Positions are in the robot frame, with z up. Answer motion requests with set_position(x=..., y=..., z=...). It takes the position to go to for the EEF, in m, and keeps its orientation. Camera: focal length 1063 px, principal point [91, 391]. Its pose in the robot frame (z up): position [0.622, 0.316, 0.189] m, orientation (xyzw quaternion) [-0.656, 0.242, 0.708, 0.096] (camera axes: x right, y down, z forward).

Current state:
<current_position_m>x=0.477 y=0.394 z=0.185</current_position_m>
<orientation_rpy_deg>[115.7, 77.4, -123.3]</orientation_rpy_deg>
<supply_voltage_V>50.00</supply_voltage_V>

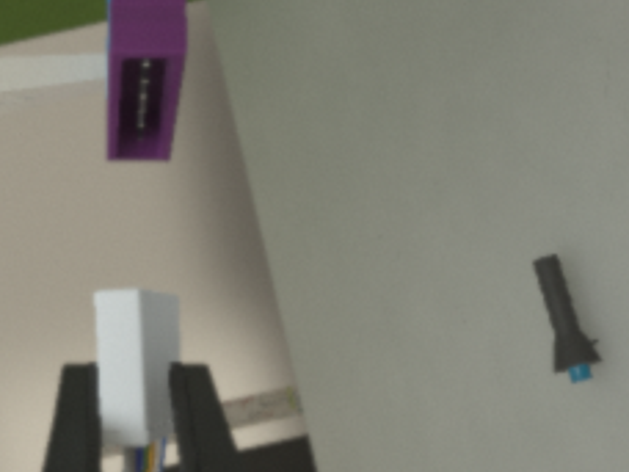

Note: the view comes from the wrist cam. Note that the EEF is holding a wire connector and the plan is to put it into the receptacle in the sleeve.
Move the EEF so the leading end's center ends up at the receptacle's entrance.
set_position(x=0.493, y=0.414, z=0.179)

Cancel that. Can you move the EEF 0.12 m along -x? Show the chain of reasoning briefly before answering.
Now at x=0.477 y=0.394 z=0.185
Move by x=-0.120 y=0.000 z=0.000
x: 0.477 - 0.120 = 0.357
y: 0.394 + 0.000 = 0.394
z: 0.185 + 0.000 = 0.185
Answer: set_position(x=0.357, y=0.394, z=0.185)
